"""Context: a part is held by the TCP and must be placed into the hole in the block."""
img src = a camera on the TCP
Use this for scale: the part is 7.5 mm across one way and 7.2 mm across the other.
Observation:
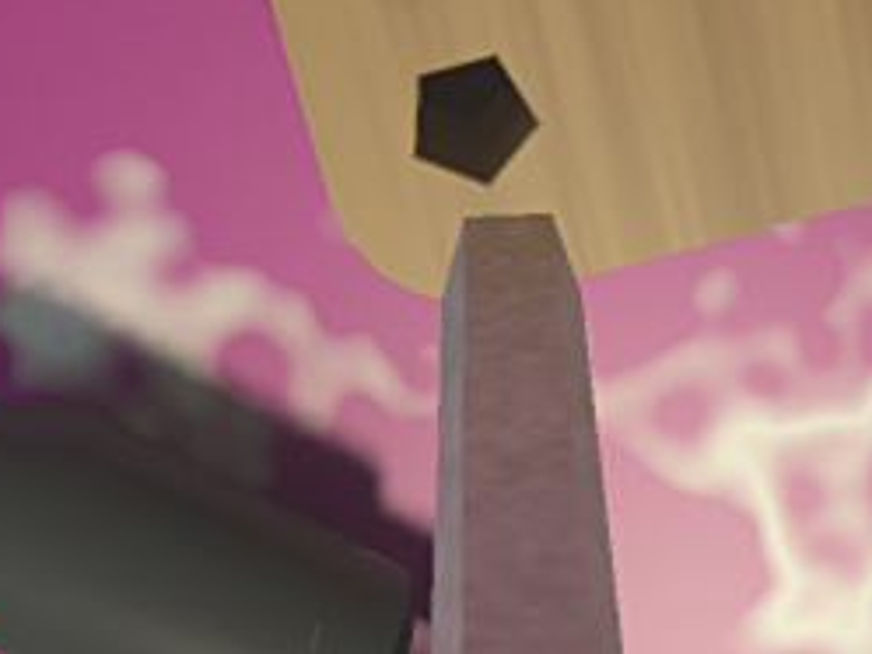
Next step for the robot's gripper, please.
Swing the part's rear end 3.1° right, pivoting on its tip. Roll it 11.7° counterclockwise, as seen from its rear end. Shift the part 1.9 mm toward the camera. Then slide it straight in.
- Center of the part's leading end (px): (510,273)
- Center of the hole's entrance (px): (471,119)
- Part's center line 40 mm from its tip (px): (525,614)
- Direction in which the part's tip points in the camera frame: [-0.04, -0.53, 0.85]
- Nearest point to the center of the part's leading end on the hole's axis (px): (495,240)
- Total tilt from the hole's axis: 3.1°
